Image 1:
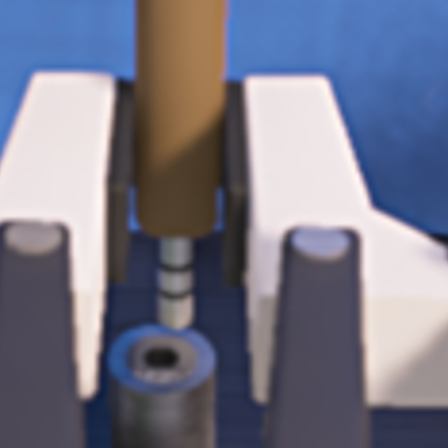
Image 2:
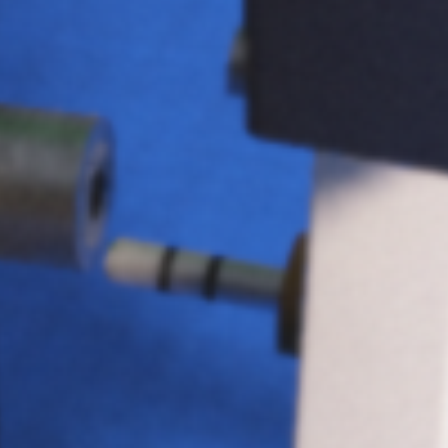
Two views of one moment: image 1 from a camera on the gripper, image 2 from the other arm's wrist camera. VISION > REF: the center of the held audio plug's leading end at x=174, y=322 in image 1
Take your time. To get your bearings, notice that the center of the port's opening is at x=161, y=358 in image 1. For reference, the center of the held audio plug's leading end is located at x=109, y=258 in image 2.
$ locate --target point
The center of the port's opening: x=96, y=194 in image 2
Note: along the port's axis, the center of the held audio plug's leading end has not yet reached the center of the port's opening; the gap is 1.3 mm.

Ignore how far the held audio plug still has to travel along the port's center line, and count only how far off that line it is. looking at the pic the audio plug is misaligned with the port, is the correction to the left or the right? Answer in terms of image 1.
to the left
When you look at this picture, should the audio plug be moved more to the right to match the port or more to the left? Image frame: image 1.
left
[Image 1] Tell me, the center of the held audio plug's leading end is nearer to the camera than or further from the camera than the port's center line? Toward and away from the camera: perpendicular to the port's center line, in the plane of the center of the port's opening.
Further
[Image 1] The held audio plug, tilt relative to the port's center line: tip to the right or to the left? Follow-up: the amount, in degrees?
Left, 0.7°
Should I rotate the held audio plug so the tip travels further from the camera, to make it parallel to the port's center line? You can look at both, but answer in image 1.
Yes
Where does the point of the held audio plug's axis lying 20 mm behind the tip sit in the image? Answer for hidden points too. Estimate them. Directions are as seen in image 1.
x=177, y=168
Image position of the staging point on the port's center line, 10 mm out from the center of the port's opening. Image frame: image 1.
x=161, y=286
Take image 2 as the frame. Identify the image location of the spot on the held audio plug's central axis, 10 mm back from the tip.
x=238, y=283
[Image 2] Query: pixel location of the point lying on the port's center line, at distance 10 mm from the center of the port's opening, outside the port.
x=226, y=210
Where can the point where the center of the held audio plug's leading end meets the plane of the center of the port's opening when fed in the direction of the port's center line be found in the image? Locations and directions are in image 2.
x=93, y=256
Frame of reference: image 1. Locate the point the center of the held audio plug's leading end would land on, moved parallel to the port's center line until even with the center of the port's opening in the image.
x=174, y=331
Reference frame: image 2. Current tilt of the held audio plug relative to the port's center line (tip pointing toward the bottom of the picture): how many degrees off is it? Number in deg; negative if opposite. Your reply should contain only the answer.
-3.3
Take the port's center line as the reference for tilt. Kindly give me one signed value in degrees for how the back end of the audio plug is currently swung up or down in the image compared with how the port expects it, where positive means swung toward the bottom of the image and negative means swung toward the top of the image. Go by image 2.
+3.3°
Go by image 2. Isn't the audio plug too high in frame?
No
